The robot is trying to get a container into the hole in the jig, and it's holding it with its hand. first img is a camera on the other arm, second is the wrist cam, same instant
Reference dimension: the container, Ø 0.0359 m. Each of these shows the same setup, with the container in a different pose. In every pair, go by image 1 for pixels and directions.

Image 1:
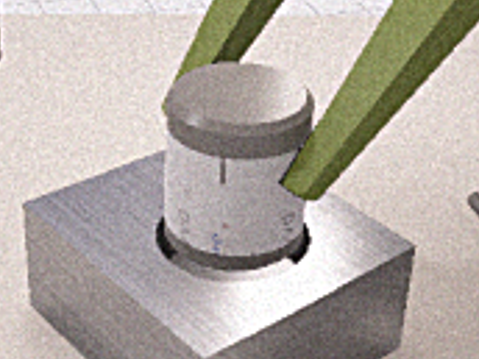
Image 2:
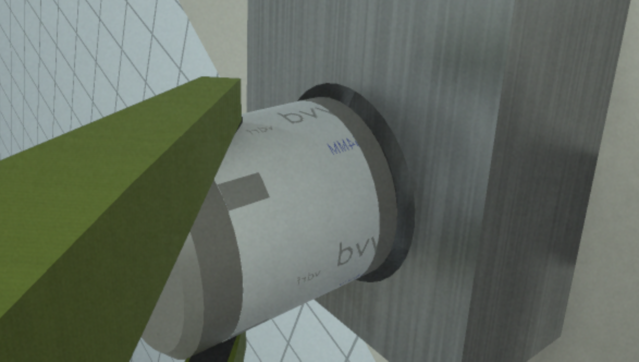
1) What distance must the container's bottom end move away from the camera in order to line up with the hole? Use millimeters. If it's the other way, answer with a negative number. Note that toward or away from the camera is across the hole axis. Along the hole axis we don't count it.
0.0
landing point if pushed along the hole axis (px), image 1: (233, 234)
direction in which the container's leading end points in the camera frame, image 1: [-0.05, 0.86, 0.50]

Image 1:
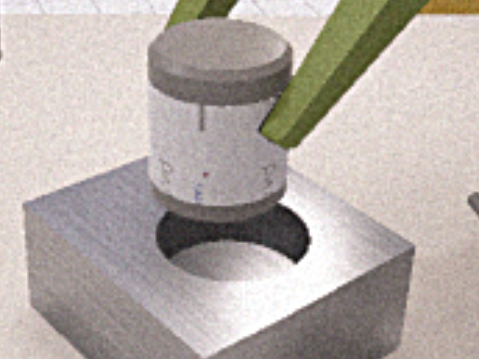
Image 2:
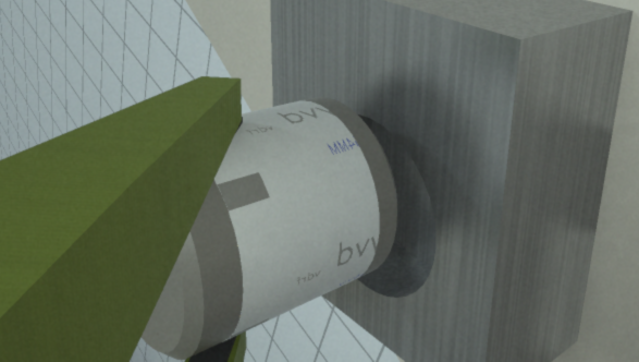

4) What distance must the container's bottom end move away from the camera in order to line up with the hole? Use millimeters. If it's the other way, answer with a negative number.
-7.9
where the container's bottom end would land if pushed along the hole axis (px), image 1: (217, 216)
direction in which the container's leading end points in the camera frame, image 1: [-0.03, 0.88, 0.48]

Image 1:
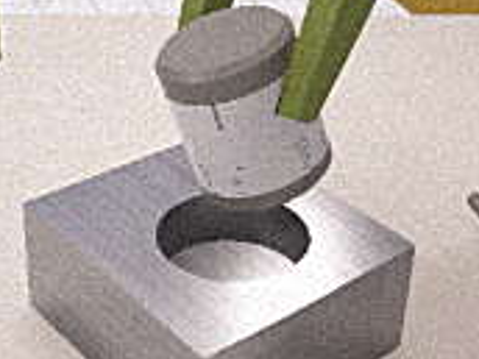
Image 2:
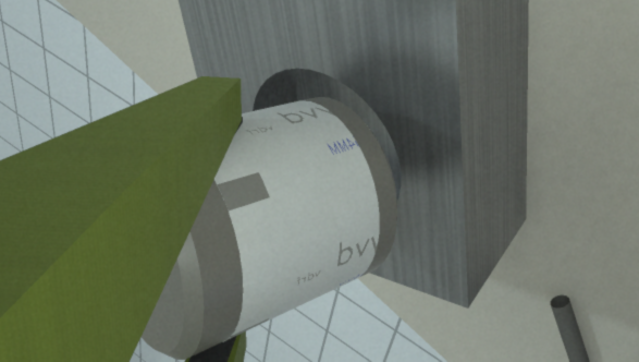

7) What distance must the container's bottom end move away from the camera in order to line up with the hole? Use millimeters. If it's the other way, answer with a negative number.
-11.6
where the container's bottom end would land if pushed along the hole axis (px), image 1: (266, 211)
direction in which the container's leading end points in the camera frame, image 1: [0.29, 0.82, 0.50]

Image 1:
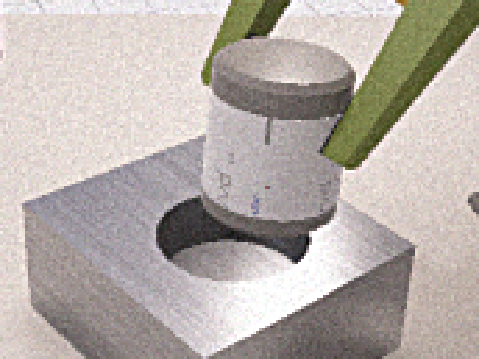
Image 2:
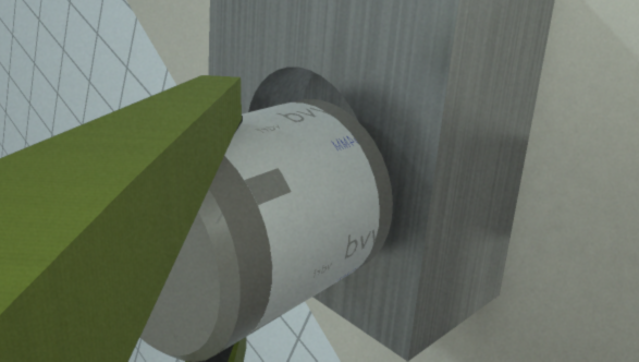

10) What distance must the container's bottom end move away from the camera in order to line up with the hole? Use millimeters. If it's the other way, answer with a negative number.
-7.6
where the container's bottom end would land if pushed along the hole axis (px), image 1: (267, 219)
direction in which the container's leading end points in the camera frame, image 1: [-0.10, 0.90, 0.42]

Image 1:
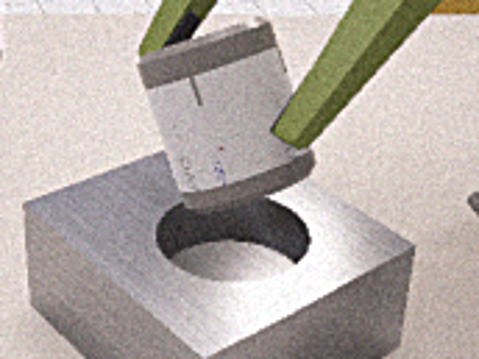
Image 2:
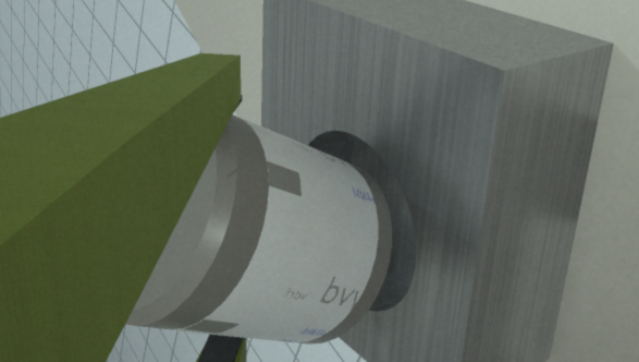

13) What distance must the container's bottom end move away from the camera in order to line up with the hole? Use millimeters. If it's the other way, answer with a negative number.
-4.1
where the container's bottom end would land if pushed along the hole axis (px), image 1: (251, 226)
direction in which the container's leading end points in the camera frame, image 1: [0.32, 0.94, 0.12]
